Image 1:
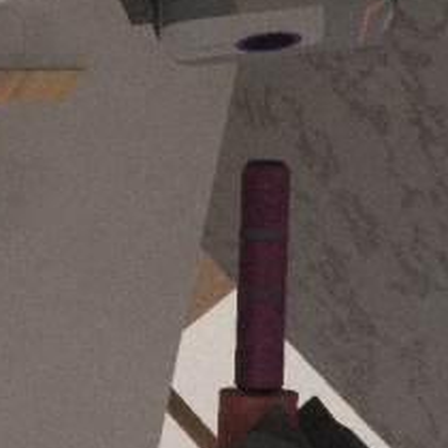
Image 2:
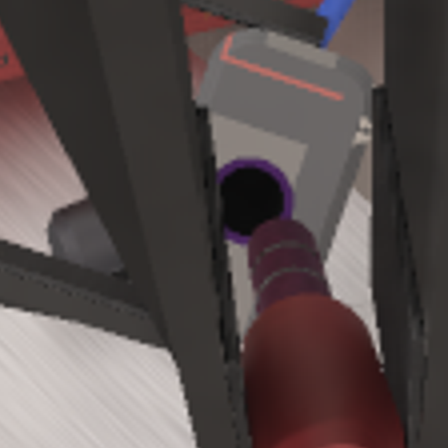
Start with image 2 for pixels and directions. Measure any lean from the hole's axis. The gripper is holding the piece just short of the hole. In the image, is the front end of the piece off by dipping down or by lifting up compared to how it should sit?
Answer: up
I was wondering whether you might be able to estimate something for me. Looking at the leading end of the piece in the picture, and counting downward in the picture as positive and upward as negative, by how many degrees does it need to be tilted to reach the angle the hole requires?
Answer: +10.1°
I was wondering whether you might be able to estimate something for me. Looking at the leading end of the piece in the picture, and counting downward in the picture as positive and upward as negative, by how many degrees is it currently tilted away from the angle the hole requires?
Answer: -10.1°
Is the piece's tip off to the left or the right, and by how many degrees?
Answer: The left, 1.9°
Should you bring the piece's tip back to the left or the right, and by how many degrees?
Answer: The right, 1.9°
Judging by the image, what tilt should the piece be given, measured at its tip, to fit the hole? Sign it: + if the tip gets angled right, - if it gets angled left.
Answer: 1.9°
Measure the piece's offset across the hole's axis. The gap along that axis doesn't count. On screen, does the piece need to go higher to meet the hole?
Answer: Yes
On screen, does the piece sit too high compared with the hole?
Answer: No
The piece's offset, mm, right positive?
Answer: 2.6 mm
